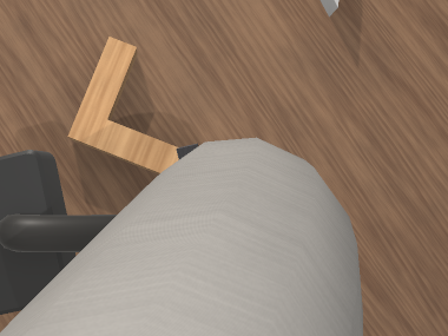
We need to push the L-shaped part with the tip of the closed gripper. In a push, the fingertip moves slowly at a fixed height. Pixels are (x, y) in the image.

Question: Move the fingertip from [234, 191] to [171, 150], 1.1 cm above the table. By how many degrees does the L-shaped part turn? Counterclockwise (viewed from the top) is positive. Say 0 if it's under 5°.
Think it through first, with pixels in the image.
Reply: In the image, it goes mostly left.
The center of mass is at [123, 121].
The push's line passes through the center of mass.
Pushing left, through the center of mass, slides it with almost no turn.
Answer: 0
